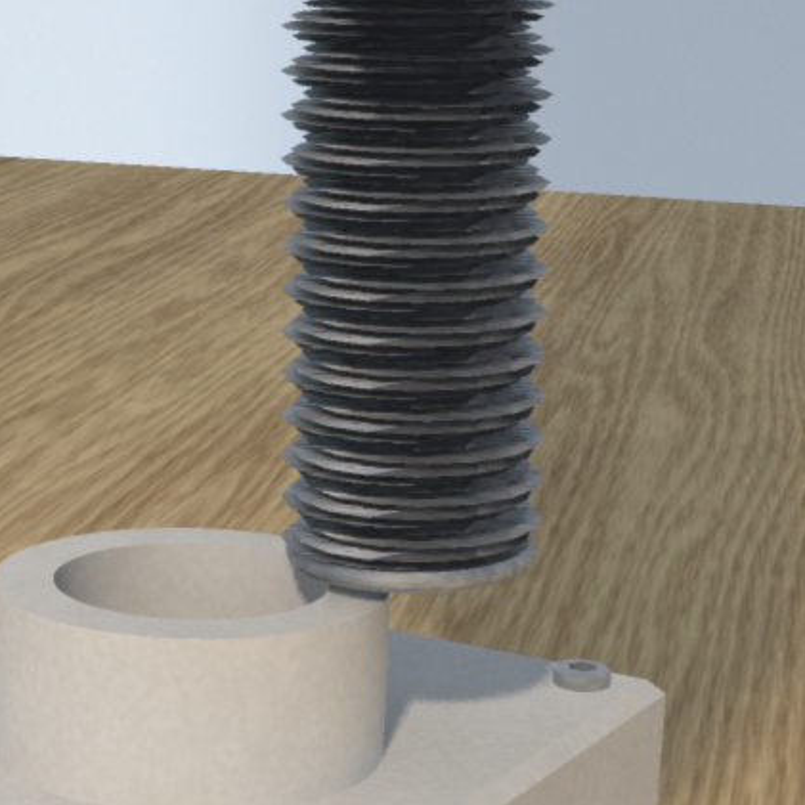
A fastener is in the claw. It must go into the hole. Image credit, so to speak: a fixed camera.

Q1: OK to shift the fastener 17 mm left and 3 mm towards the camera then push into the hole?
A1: Yes. It's already straight, so go ahead.
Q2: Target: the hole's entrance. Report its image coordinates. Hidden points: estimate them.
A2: (191, 579)
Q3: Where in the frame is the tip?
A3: (410, 559)
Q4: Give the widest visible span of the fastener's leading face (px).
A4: 234 px
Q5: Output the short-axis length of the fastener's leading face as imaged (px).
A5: 65 px
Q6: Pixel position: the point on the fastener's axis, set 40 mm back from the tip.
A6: (417, 29)
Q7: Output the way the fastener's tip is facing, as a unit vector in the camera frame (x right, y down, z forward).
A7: [0.00, 0.95, 0.30]
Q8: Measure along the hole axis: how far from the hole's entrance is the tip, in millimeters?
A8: 1 mm
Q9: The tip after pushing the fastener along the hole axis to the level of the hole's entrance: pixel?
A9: (409, 576)
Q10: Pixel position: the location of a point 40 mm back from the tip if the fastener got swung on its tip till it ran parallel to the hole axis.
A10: (436, 29)
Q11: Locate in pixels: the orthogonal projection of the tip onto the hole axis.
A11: (192, 562)
